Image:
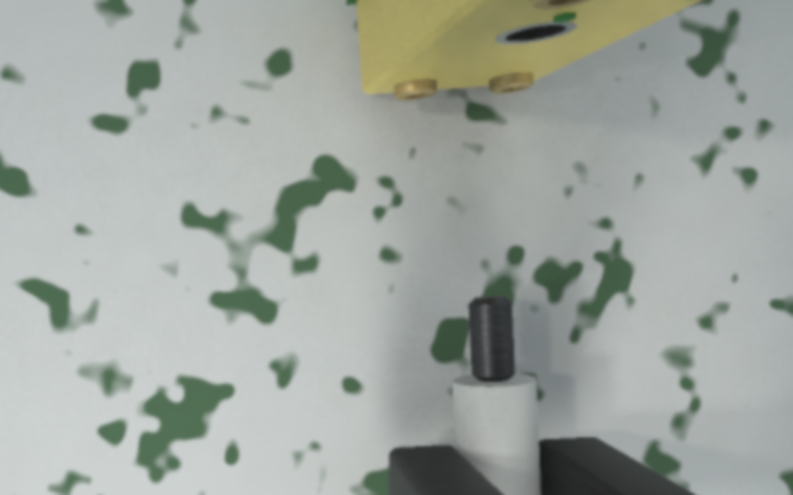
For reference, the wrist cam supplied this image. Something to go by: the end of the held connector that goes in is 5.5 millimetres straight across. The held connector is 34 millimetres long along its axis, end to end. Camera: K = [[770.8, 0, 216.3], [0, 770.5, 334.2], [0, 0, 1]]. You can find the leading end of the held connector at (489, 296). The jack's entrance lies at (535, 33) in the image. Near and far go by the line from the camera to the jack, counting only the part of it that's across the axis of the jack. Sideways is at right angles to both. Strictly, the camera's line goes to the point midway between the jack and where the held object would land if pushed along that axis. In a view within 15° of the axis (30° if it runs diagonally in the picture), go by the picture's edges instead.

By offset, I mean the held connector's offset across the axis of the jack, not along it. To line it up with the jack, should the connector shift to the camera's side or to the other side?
the camera's side
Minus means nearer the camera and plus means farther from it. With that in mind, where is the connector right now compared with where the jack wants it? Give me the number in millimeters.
+17.9 mm
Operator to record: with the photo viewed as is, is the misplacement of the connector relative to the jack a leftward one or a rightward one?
Leftward
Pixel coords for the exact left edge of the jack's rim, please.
(504, 38)
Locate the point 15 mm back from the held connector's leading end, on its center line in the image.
(494, 409)
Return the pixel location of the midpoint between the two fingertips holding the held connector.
(490, 477)
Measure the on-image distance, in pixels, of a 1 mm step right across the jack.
10.7
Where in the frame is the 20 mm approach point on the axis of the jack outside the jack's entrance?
(542, 228)
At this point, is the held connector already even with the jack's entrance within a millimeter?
No
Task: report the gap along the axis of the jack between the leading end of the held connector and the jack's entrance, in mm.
28.2
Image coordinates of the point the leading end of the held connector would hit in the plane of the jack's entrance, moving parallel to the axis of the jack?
(479, 75)
